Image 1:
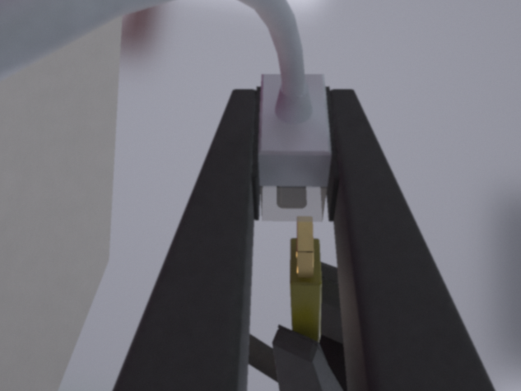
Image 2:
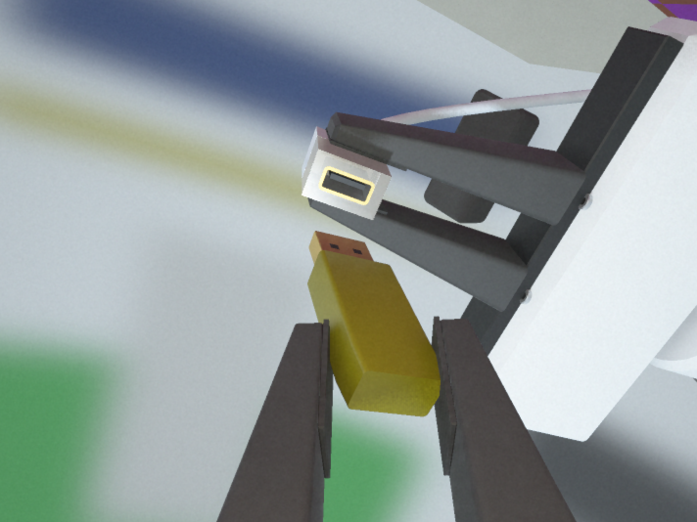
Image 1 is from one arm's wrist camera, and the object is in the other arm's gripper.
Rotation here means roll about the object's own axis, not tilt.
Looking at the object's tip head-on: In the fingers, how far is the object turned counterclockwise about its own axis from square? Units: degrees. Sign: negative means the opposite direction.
23
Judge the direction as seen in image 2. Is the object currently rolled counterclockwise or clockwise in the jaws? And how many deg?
clockwise, 23°
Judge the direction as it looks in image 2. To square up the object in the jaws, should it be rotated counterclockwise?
yes
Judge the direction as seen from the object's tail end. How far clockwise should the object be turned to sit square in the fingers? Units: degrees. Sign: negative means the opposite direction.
-23
